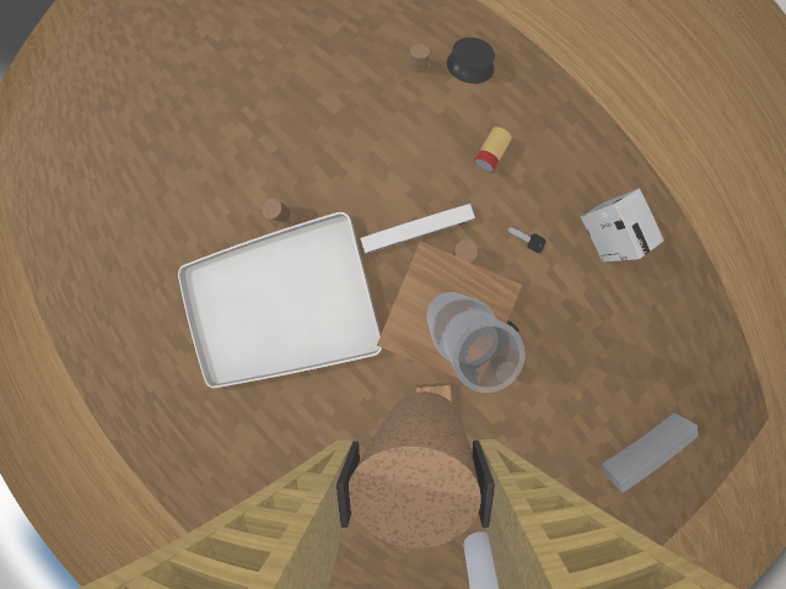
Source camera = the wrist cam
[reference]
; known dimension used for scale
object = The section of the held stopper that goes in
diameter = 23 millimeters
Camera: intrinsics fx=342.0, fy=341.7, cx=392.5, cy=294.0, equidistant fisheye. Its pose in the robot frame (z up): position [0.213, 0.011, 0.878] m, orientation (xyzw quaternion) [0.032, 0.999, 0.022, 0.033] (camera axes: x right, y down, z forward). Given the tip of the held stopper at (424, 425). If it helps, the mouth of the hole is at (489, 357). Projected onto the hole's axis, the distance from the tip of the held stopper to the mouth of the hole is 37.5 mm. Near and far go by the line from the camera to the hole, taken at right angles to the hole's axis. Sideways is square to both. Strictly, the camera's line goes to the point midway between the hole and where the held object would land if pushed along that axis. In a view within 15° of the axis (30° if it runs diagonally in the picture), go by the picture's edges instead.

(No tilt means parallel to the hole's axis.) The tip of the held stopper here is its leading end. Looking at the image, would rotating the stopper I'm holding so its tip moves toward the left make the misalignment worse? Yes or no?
No
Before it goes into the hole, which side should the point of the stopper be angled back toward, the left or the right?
It should be angled back toward the left.
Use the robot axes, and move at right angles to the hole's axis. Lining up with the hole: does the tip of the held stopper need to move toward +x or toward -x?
-x
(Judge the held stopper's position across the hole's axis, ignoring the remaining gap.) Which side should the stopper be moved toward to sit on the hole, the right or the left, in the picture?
right
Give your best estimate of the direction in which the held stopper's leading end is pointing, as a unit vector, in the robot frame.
[-0.08, 0.00, -1.00]
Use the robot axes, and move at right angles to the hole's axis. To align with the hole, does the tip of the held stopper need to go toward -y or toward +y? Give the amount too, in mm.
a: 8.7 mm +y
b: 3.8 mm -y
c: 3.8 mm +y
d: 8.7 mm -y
d
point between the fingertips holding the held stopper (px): (415, 462)
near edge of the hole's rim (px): (478, 329)
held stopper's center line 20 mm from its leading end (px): (419, 461)
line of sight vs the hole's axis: 18°
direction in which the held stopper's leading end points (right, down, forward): [0.14, -0.05, 0.99]
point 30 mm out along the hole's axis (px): (510, 380)
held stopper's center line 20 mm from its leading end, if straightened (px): (426, 462)
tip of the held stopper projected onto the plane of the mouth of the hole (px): (422, 384)
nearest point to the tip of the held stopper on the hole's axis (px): (517, 388)
